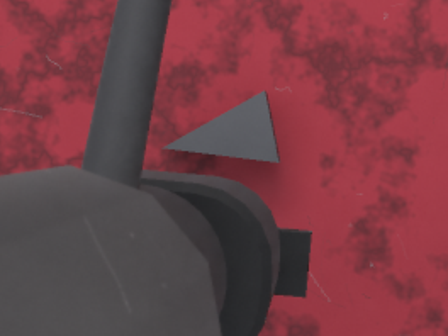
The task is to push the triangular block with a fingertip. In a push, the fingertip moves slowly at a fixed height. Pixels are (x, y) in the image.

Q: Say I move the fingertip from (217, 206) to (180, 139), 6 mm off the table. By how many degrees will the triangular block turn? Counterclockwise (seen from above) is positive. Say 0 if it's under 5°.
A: -27
